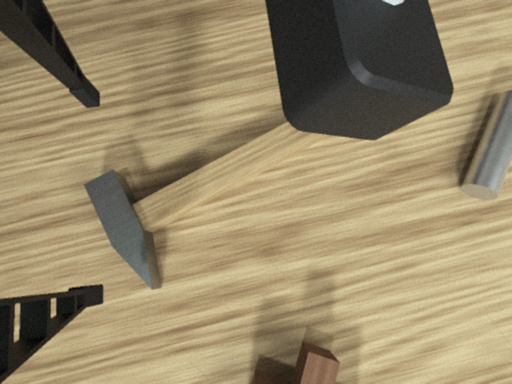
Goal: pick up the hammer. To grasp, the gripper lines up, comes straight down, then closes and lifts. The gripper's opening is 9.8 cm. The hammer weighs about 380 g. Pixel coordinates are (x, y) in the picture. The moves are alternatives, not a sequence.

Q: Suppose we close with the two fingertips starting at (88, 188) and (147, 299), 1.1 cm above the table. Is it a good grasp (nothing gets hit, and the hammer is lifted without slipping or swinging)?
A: No.

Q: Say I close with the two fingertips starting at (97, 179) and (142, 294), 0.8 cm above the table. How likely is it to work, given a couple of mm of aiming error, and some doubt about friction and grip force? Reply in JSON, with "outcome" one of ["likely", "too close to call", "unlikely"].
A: {"outcome": "unlikely"}

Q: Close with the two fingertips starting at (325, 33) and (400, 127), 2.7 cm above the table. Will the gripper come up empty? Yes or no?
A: Yes
